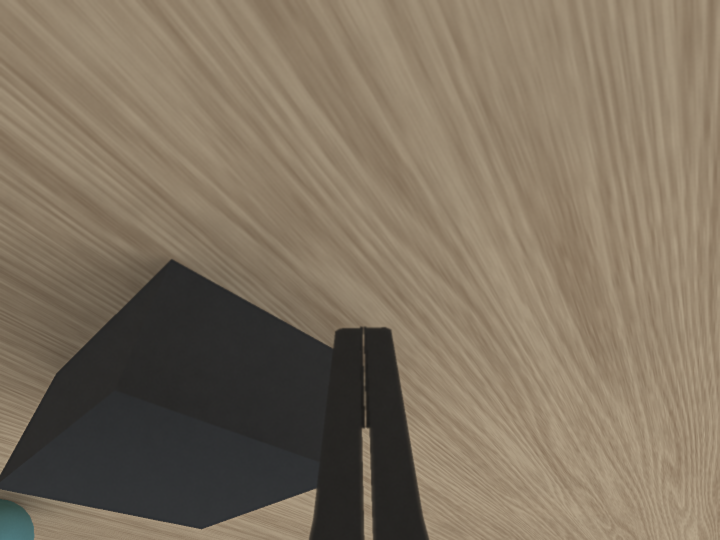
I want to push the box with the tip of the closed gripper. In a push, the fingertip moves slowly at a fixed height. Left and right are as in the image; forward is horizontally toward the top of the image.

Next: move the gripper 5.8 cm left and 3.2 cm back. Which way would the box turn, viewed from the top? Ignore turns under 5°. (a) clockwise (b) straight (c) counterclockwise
c

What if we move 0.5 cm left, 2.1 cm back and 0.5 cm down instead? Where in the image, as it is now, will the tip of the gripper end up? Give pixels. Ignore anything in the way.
[347, 362]

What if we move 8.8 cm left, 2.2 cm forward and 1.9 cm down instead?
[0, 220]

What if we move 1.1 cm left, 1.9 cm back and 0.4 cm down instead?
[325, 360]

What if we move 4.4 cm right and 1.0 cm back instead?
[526, 352]

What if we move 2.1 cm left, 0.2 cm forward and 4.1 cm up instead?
[249, 517]

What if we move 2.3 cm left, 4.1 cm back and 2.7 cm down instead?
[298, 340]
